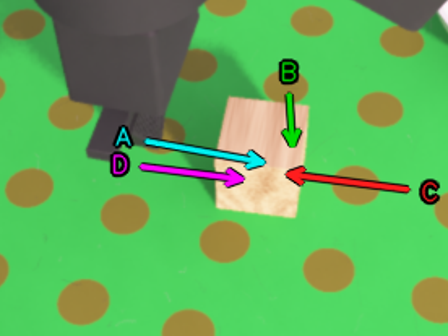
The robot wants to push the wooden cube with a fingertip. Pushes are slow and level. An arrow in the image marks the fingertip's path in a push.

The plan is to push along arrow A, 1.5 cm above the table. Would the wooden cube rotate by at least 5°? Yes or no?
No

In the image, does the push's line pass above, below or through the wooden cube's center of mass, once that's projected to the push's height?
Through it

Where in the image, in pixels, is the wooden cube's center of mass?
[262, 157]
